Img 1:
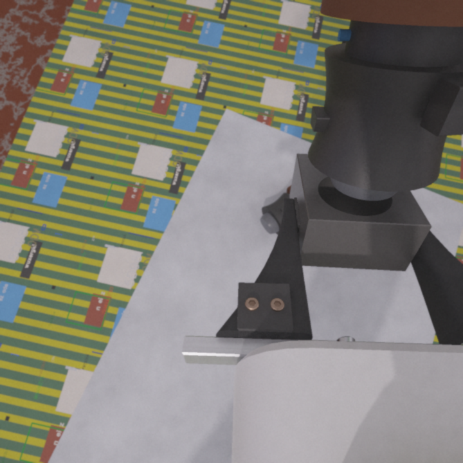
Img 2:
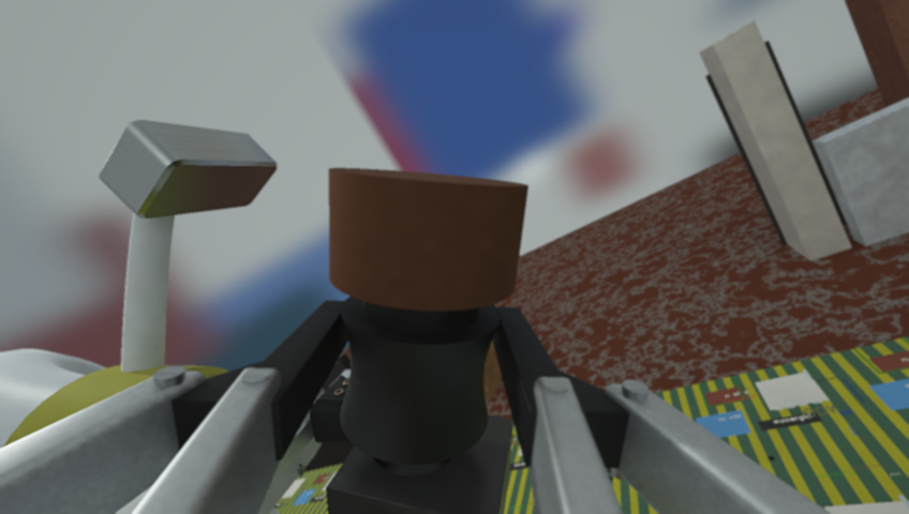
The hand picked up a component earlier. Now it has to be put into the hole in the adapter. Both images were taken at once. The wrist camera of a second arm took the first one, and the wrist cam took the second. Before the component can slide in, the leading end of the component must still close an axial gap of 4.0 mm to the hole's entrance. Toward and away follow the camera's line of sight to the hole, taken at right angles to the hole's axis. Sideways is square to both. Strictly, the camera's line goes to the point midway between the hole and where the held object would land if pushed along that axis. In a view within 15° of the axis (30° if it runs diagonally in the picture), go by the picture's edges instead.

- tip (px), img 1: [363, 183]
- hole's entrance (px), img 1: [354, 193]
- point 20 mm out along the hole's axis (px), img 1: [370, 146]
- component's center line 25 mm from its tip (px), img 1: [382, 119]
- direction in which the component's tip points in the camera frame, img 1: [0.00, 0.77, 0.64]
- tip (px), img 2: [414, 435]
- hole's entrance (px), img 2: [414, 440]
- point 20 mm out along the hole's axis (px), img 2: [414, 387]
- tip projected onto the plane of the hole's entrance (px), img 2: [414, 446]
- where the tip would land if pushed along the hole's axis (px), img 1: [360, 192]
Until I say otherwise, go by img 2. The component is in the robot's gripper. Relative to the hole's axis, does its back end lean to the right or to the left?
right
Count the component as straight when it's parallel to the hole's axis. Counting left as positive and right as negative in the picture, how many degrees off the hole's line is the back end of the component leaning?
-4°
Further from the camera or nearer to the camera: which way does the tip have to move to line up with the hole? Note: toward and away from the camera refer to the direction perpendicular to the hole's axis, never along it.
further
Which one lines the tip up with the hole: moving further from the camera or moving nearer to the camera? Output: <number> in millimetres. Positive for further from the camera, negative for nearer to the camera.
2.5
